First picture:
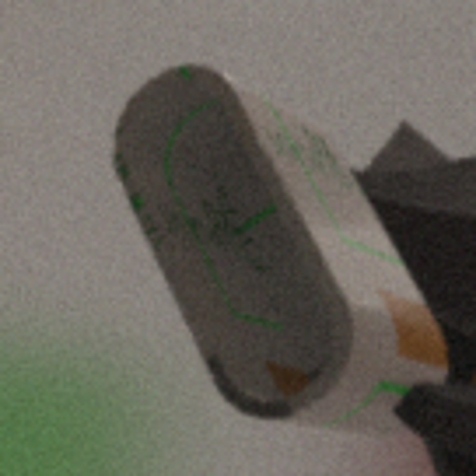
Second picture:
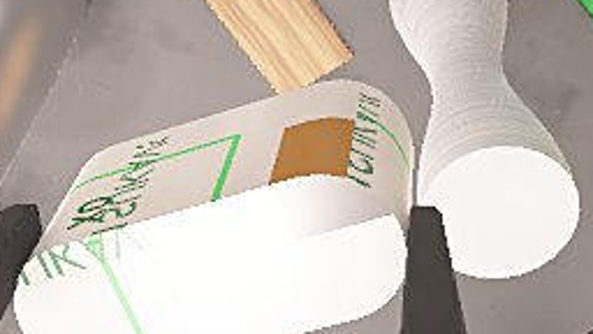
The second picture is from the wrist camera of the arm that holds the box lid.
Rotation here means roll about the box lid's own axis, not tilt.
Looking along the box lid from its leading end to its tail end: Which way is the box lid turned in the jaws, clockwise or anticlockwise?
Clockwise
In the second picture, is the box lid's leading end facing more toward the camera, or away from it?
Away
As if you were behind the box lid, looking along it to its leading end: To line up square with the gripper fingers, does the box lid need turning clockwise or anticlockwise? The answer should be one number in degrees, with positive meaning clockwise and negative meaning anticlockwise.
17
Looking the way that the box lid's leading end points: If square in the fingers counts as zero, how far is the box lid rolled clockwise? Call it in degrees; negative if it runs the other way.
-17
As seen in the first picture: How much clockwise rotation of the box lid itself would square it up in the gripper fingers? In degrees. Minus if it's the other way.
-17
